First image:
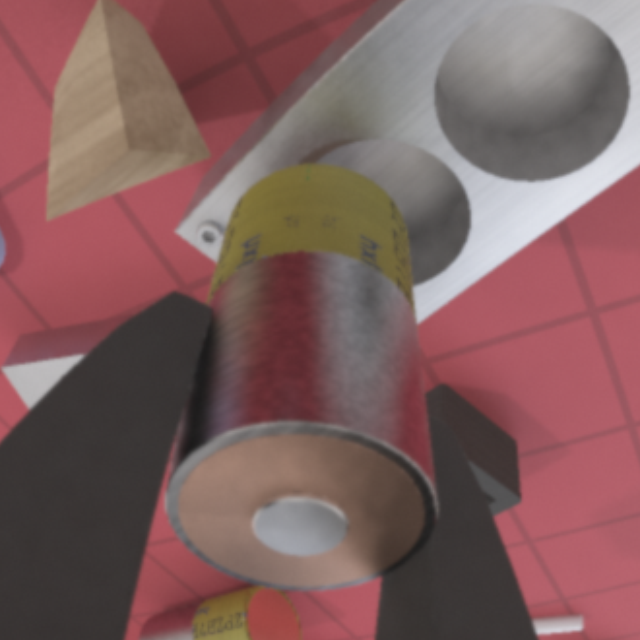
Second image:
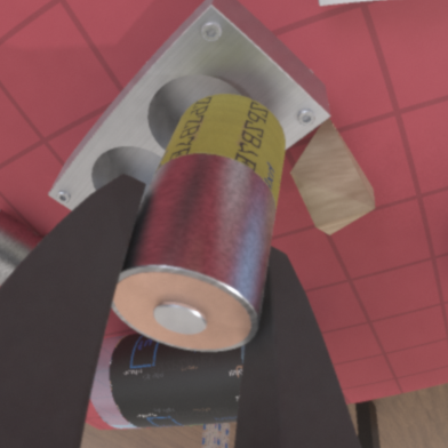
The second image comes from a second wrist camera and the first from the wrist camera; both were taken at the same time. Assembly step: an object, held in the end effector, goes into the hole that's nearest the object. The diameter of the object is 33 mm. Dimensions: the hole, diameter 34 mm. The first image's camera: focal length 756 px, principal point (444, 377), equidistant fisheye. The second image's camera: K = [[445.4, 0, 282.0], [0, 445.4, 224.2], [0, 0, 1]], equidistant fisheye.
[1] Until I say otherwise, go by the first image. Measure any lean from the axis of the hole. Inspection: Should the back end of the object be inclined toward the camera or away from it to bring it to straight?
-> The back end should be inclined 3° away from the camera.

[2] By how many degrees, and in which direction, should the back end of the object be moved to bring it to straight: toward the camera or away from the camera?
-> 3°, away from the camera
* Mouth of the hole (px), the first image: (381, 219)
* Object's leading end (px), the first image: (316, 244)
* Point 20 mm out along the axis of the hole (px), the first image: (373, 282)
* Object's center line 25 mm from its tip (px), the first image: (310, 331)
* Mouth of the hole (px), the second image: (199, 122)
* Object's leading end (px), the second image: (231, 140)
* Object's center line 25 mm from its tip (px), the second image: (213, 197)
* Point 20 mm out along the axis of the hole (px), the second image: (189, 159)
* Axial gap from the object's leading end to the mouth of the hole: 9.5 mm
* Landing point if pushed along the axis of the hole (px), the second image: (233, 123)
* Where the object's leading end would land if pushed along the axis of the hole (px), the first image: (323, 217)

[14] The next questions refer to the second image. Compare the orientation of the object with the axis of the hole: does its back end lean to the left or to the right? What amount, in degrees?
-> 5 degrees left

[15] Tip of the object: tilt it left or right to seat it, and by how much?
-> Left by 5°
